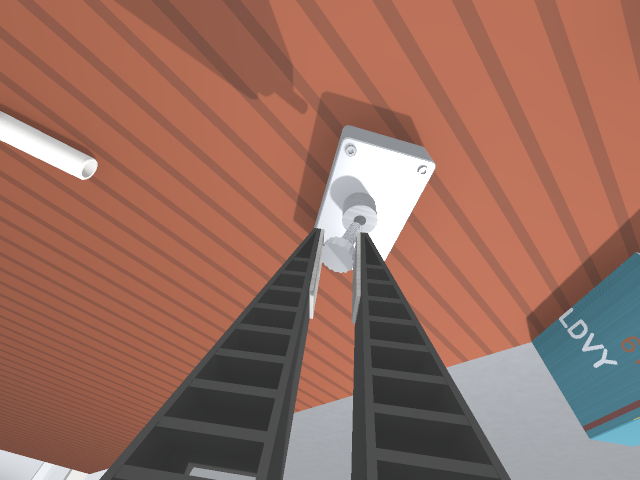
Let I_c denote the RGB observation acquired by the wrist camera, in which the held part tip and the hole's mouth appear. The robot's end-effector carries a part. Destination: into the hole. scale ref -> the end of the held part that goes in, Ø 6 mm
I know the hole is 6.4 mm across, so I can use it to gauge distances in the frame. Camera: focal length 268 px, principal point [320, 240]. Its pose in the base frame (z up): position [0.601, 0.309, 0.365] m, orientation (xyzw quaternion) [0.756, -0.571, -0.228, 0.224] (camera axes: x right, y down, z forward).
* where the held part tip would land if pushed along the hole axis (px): [355, 207]
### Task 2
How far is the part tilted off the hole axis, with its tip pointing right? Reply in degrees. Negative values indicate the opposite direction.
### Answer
21
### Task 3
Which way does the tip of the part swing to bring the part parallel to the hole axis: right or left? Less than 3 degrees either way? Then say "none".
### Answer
left
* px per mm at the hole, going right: 2.0
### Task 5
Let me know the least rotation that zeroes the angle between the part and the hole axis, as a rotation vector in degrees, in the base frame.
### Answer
[20, 5, 0]
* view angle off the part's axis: 37 degrees
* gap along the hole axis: 17.9 mm
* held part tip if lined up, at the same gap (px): [360, 241]
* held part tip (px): [356, 227]
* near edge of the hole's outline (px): [359, 215]
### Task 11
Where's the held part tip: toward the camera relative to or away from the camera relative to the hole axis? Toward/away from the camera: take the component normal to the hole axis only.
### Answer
toward
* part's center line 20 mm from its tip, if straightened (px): [357, 256]
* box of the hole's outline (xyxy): [353, 215, 366, 225]
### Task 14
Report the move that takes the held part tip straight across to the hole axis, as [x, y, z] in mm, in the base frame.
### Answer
[-6.7, -4.5, 0.0]
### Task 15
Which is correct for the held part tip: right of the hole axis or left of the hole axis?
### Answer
left
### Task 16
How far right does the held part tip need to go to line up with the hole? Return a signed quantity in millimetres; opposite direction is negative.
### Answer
1.7
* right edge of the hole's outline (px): [366, 220]
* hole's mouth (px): [359, 220]
